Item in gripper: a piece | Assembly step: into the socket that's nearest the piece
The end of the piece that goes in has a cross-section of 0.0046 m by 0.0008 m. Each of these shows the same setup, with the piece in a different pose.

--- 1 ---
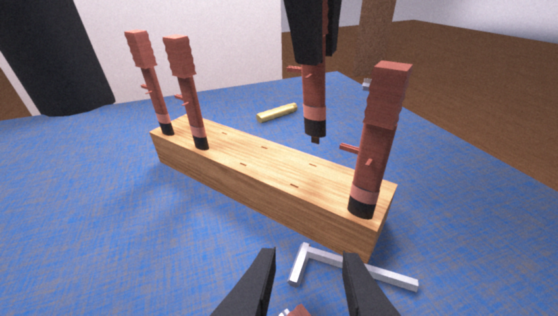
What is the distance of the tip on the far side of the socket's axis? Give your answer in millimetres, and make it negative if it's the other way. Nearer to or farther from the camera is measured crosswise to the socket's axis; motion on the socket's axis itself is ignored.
-2.9

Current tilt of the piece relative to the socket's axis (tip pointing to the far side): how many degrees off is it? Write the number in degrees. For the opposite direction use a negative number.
2

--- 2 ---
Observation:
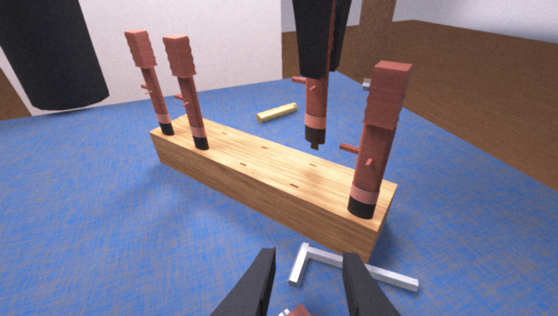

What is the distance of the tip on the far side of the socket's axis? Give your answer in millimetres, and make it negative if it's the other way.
2.2

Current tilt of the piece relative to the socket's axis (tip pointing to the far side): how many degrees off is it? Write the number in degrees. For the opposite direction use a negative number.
3

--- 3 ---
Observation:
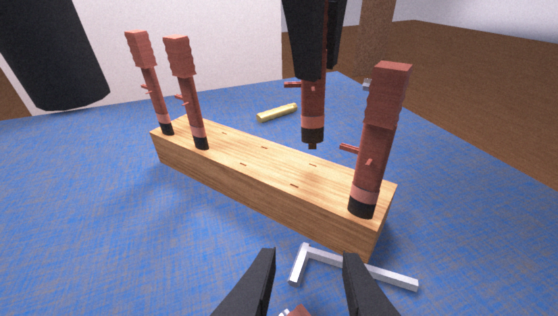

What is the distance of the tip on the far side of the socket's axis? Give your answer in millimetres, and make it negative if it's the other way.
0.5

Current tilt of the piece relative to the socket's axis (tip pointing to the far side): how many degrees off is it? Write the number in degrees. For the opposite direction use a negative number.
5

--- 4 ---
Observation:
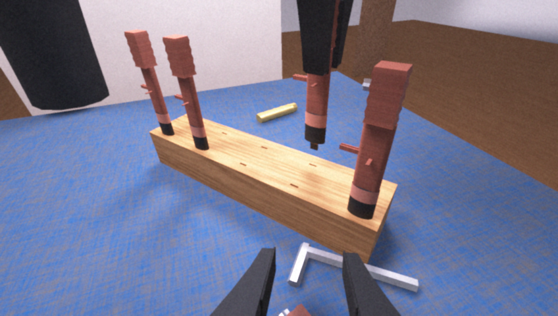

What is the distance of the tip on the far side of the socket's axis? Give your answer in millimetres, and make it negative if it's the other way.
0.0

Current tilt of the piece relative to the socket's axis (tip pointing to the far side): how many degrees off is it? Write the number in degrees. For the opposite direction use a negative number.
0

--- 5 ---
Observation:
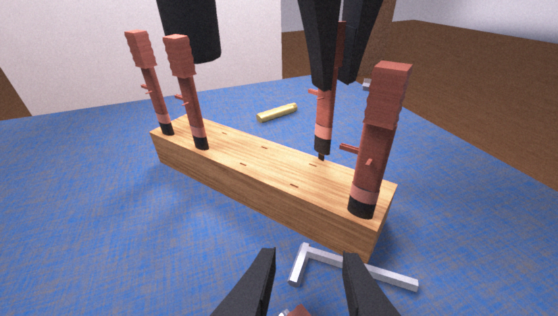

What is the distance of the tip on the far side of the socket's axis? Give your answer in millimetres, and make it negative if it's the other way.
5.4

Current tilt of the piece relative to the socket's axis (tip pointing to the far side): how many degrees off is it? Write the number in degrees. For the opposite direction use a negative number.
-7

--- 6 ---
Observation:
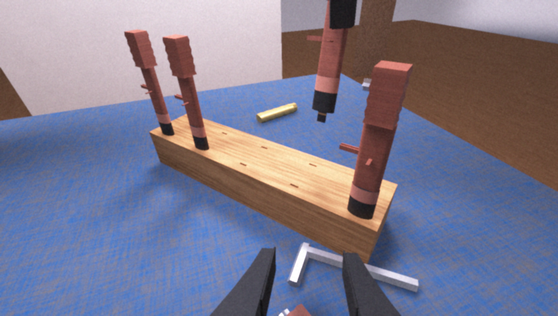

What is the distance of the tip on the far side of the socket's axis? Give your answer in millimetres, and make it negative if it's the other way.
-0.3

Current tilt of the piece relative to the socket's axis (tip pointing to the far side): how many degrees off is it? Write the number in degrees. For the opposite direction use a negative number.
-11
